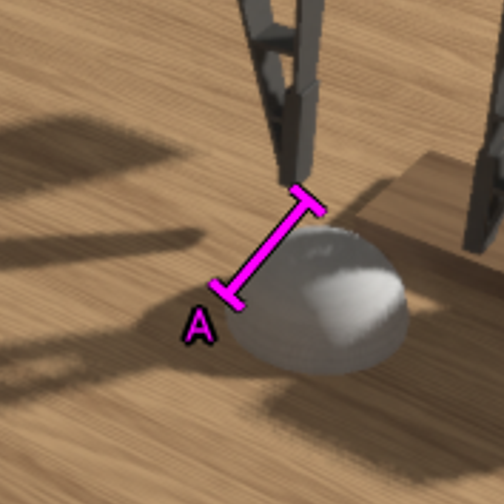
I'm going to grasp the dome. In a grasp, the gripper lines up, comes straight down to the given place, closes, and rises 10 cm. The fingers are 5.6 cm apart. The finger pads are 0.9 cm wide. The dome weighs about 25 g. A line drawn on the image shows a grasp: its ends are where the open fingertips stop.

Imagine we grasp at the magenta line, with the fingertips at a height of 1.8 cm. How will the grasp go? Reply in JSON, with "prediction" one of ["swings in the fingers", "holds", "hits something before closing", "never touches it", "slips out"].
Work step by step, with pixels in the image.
Open fingertips: (226, 295) and (307, 200)
Way in: clear.
The fingers overlap it by 0.6 cm from their tips.
They meet a corner or a slope.
That's too steep for friction to hold.
Answer: {"prediction": "slips out"}
